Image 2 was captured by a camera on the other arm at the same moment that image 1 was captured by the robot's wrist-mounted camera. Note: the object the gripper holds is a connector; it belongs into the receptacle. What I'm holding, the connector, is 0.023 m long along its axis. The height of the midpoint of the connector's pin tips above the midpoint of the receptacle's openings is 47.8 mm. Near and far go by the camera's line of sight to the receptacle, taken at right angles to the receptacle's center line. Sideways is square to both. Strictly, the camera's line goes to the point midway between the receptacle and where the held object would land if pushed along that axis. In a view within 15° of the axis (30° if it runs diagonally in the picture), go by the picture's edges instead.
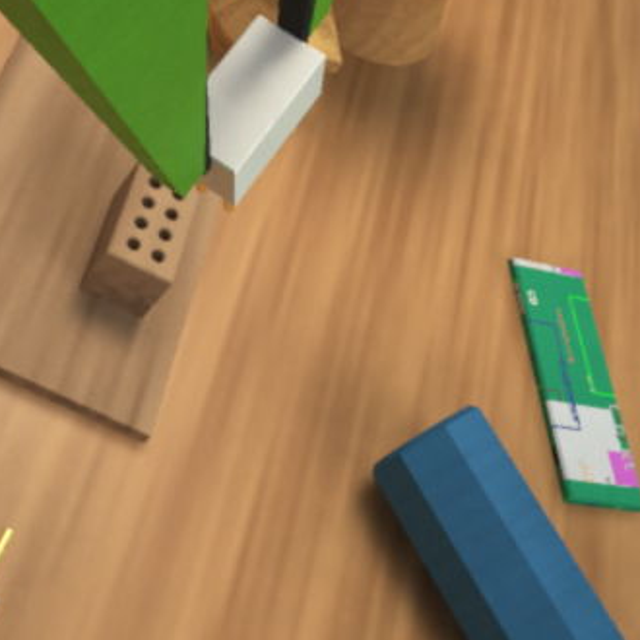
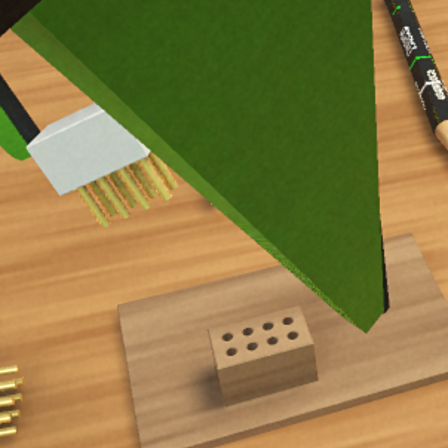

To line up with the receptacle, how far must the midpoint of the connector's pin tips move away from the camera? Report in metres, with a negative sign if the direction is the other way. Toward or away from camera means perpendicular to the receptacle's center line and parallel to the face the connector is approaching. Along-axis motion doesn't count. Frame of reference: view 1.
0.0190
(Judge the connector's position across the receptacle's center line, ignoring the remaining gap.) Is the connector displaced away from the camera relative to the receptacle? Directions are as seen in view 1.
No
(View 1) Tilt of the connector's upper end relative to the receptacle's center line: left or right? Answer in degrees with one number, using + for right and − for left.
-15
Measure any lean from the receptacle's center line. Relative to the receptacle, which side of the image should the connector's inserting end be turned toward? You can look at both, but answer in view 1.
Left
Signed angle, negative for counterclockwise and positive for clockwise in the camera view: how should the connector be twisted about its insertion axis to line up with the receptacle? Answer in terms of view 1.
-19°
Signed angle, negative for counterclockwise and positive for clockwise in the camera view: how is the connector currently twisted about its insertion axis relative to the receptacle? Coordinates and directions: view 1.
19°
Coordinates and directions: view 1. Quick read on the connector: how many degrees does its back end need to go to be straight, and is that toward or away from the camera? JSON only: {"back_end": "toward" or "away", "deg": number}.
{"back_end": "away", "deg": 25}
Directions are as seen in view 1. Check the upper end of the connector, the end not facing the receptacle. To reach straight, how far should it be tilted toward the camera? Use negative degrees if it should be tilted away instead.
-25°
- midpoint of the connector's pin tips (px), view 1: [246, 157]
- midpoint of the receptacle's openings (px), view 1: [156, 218]
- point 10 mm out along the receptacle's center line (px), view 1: [178, 190]
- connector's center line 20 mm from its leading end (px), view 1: [247, 99]
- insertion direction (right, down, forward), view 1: [-0.44, 0.58, 0.68]
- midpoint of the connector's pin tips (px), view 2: [140, 206]
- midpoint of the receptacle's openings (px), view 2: [259, 335]
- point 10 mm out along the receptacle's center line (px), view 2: [254, 307]
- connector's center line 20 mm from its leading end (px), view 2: [86, 126]
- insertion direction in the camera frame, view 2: [0.00, 0.76, 0.65]
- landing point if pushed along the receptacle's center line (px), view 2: [179, 355]
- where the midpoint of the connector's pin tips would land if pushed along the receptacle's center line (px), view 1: [125, 301]
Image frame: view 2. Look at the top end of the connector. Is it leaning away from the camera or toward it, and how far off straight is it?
Away from the camera, 22 degrees
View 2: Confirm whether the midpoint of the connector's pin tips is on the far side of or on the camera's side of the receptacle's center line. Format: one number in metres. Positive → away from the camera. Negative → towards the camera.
0.0000
